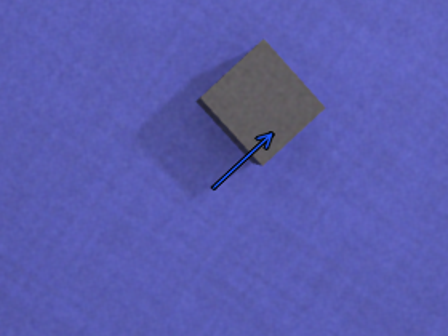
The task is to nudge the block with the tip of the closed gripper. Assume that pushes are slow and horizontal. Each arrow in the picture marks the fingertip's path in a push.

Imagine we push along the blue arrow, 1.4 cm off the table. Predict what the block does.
It slides, and turns counterclockwise by about 40° (seen from above).
